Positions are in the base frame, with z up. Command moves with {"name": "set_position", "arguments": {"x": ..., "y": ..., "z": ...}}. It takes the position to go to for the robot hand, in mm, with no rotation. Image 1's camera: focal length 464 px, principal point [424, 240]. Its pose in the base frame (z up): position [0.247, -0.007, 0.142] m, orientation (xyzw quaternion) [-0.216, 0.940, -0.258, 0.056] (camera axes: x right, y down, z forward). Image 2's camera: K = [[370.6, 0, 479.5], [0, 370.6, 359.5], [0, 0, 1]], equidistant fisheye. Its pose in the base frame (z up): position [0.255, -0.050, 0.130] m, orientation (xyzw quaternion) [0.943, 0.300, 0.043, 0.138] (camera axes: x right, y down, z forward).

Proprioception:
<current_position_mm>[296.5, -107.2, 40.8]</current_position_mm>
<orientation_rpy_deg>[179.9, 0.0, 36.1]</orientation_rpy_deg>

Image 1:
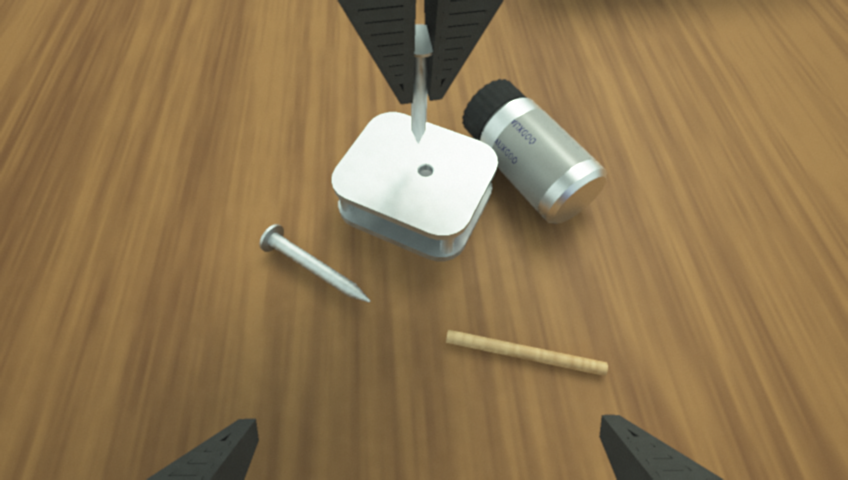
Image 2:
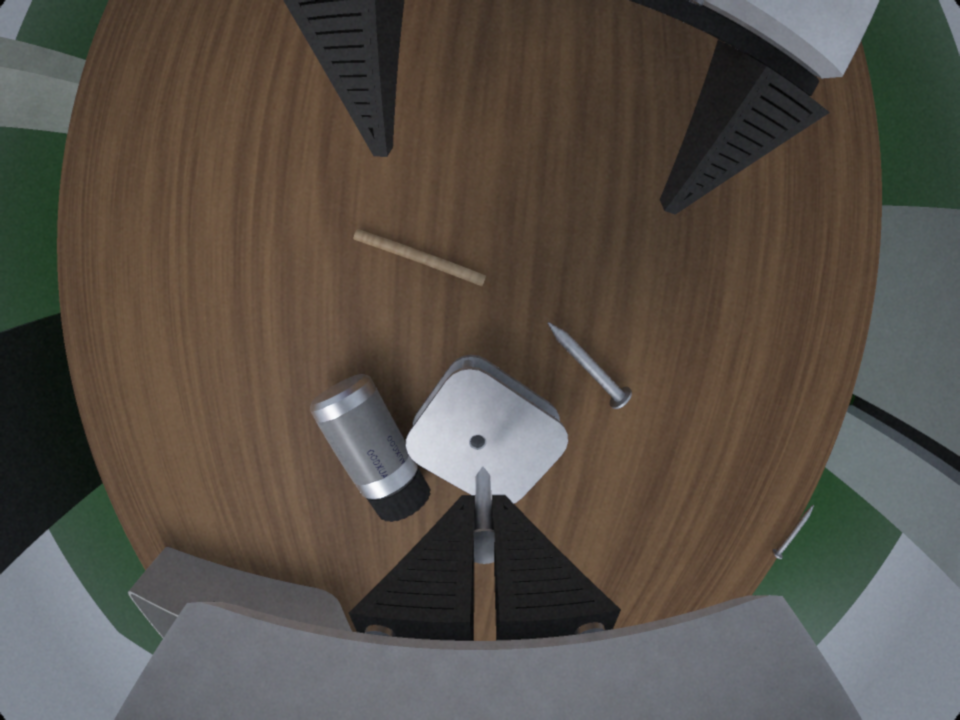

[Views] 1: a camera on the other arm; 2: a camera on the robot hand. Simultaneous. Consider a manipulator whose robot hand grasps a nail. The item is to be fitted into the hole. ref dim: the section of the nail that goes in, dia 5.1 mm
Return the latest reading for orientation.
[179.9, 0.0, 36.1]
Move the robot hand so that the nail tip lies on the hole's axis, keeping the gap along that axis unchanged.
{"name": "set_position", "arguments": {"x": 291.8, "y": -103.9, "z": 40.8}}
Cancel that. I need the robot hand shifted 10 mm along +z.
{"name": "set_position", "arguments": {"x": 296.5, "y": -107.2, "z": 50.8}}
